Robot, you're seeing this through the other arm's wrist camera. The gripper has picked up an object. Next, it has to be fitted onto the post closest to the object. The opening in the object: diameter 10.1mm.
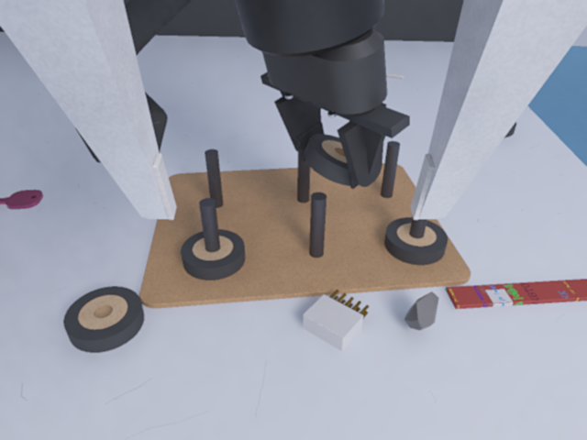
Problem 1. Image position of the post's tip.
(318, 196)
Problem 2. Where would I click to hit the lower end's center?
(334, 166)
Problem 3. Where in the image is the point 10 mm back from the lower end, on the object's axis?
(341, 152)
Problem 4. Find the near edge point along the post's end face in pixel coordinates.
(318, 200)
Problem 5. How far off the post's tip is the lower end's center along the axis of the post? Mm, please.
17 mm
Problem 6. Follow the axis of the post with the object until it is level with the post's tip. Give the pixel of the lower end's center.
(333, 191)
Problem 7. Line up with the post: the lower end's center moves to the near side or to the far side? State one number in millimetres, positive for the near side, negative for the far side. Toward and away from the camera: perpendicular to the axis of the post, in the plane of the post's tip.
+7
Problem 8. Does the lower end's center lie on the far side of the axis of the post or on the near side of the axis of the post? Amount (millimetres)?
Far side, 7 mm
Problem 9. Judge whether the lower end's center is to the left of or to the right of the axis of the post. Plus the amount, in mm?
Right, 9 mm
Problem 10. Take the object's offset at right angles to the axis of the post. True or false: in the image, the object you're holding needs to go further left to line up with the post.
True
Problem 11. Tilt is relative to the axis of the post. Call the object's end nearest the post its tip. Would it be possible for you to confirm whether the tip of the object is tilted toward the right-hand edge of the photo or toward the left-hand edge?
It is tilted toward the left-hand edge.
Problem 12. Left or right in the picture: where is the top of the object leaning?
Right
